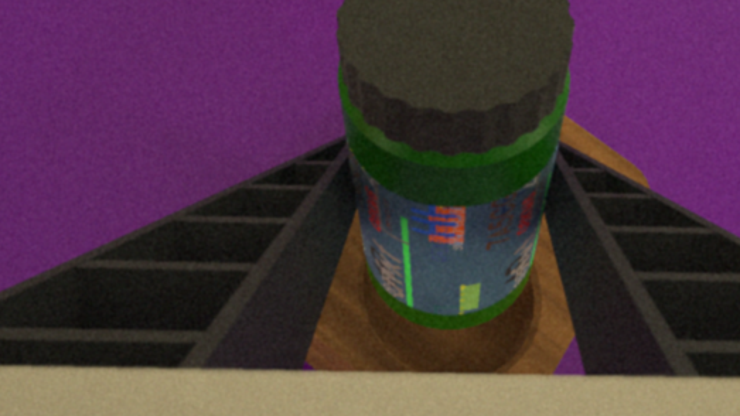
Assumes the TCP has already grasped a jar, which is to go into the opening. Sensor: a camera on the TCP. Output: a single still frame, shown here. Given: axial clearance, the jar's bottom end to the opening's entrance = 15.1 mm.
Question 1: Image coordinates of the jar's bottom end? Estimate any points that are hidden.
[449, 250]

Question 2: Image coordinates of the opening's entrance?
[452, 285]

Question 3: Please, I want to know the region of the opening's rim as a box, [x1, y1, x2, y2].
[364, 206, 535, 378]

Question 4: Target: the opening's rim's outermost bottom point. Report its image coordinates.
[450, 377]

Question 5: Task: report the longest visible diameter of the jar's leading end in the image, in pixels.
150 px

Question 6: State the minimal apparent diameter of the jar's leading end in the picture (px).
138 px

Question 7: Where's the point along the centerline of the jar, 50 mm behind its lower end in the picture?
[452, 141]

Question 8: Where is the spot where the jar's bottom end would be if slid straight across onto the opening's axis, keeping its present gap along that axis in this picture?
[468, 262]

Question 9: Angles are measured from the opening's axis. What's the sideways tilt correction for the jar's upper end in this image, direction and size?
Right, 15°

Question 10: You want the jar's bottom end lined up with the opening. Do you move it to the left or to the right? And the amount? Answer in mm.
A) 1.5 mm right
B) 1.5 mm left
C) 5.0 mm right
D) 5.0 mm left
C

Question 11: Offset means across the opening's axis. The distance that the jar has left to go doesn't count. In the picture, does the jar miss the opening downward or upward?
It misses upward in the picture.

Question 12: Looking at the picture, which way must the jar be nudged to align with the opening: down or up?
Down
